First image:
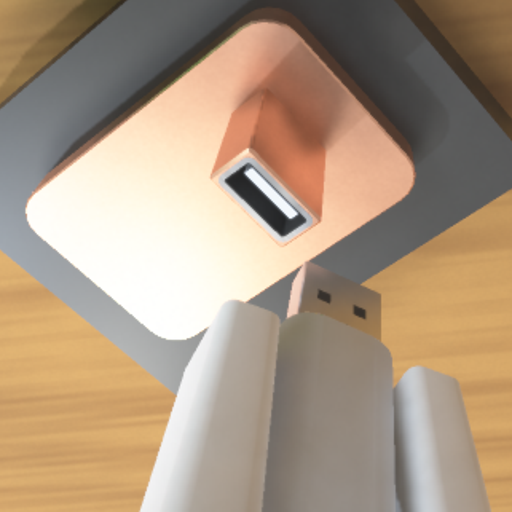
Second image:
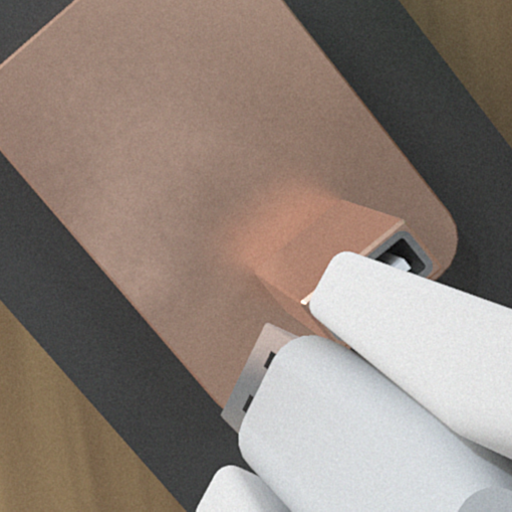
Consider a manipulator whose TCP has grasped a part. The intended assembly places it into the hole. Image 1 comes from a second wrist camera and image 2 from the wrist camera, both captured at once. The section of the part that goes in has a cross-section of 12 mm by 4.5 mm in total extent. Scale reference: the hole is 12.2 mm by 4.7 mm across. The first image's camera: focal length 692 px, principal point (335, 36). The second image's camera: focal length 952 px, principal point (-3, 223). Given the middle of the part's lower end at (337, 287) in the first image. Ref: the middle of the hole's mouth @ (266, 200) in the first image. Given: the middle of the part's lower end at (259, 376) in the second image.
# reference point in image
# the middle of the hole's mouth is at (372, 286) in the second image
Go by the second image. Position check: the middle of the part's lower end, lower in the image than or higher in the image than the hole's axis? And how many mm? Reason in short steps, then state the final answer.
Tip at (259, 376), hole at (372, 286)
Gap along the axis ≈ 1.7 mm
Pushed straight in, it lands at (255, 371)
Its miss has a component of 85.0 px down in the image
Scale that way ≈ 8.45 px/mm
Offset = 85.0 / 8.45 = 10.1 mm
Final answer: 10.1 mm lower
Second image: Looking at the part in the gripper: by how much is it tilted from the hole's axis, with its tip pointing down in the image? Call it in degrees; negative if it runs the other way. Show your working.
Tip at (259, 376)
30 mm back along its center line: (383, 474)
If it were straight, that would be at (368, 488)
The difference has a component of 13.3 px up in the image
At about 11.46 px/mm, that's 13.3 / 11.46 = 1.2 mm
Its tail end leans asin(1.2 / 30) = 2° that way, so its tip points down in the image
Final answer: +2
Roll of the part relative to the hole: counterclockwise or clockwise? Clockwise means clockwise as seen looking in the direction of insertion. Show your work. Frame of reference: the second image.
Across its tip, its midline runs from (236, 423) to (282, 329)
Matched to the hole, that would run from (219, 410) to (299, 342)
So it's rolled about 24° counterclockwise
Final answer: counterclockwise
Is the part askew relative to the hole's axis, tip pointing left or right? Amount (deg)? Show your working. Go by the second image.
Tip at (259, 376)
30 mm back along its center line: (383, 474)
If it were straight, that would be at (368, 488)
The difference has a component of 14.8 px right
At about 11.89 px/mm, that's 14.8 / 11.89 = 1.2 mm
Its tail end leans asin(1.2 / 30) = 2° that way, so its tip points left
Final answer: 2° left
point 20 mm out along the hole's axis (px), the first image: (244, 308)
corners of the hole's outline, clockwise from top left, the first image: (223, 180), (248, 161), (308, 220), (282, 238)
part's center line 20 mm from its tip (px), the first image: (326, 405)
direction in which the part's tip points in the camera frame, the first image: [0.06, -0.33, 0.94]
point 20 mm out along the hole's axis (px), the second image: (461, 332)
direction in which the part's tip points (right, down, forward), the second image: [-0.07, -0.11, 0.99]
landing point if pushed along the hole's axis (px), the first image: (337, 279)
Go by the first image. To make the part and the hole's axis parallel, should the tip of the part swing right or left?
left
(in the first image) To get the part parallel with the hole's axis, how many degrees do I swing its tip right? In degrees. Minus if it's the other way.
-2
